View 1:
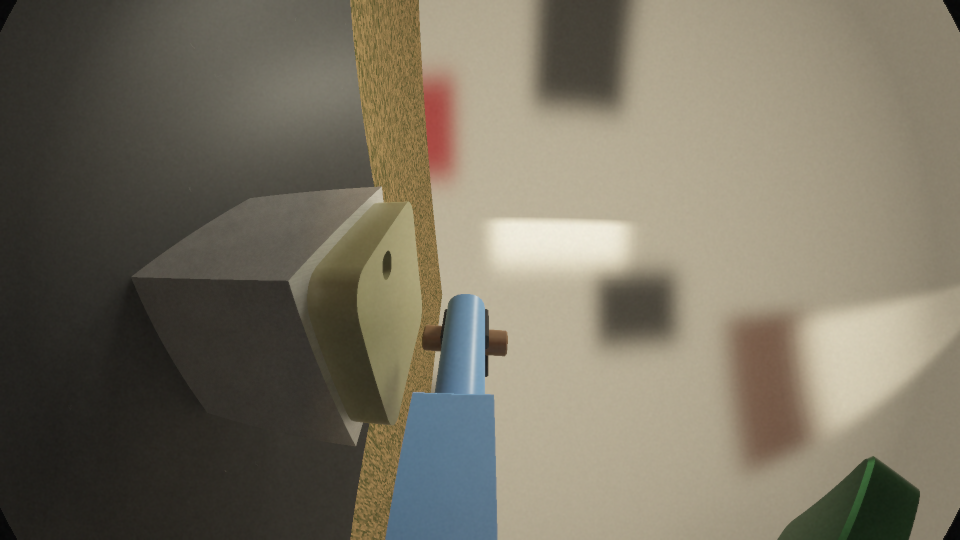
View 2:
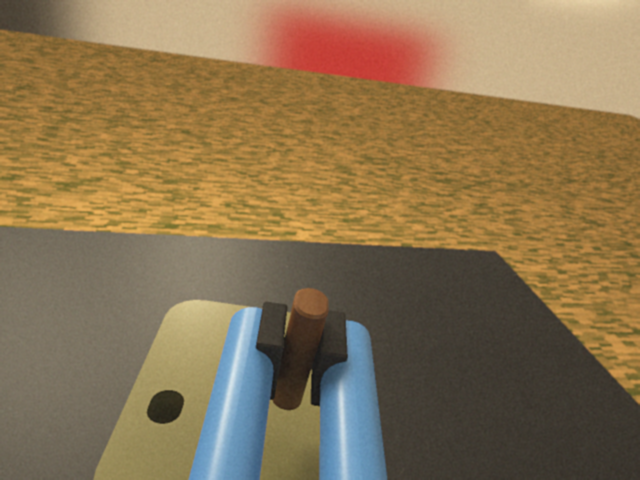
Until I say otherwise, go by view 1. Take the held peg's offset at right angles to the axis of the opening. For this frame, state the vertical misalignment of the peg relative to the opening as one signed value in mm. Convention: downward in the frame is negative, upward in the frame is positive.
-27 mm

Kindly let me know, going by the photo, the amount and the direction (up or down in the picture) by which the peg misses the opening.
Down, 27 mm

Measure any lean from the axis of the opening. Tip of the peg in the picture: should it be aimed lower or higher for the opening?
lower

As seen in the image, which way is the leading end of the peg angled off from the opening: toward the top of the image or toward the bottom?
top

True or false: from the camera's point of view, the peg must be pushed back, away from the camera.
False

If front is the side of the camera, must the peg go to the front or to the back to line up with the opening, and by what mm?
To the front, 18 mm.
